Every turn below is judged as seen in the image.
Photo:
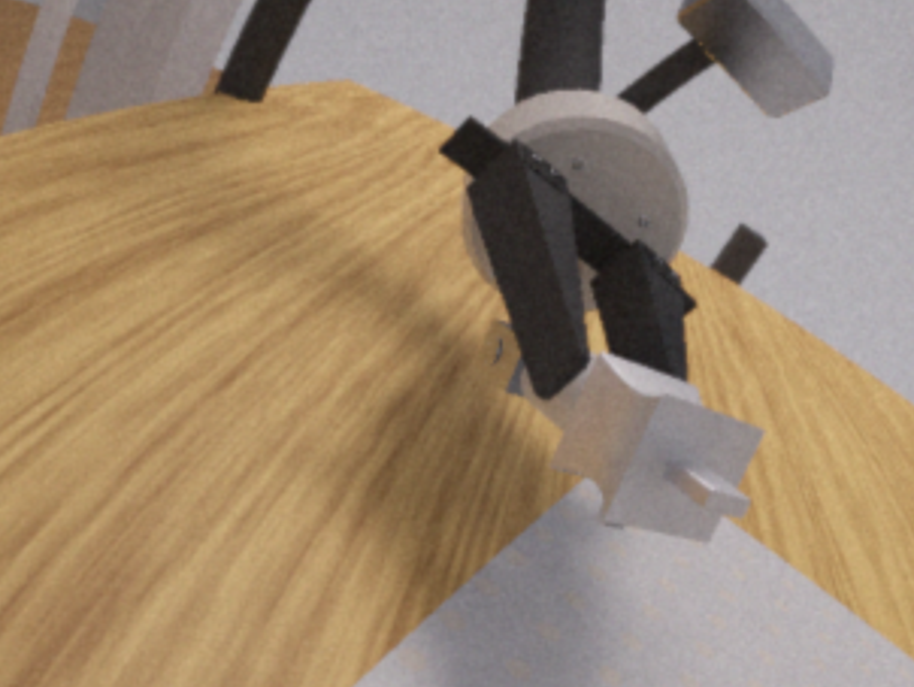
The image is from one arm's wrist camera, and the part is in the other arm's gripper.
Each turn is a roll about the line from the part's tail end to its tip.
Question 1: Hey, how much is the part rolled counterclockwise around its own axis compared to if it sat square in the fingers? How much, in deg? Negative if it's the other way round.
+14.7
